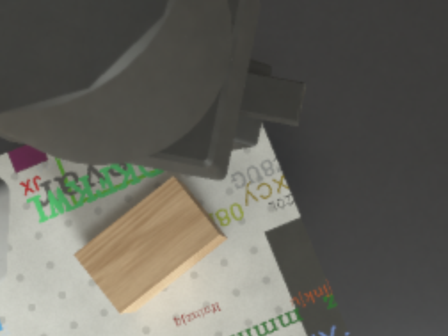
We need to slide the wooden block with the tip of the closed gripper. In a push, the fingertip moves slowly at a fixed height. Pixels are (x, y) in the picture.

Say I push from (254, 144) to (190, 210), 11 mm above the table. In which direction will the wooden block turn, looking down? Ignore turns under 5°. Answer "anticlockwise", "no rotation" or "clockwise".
no rotation
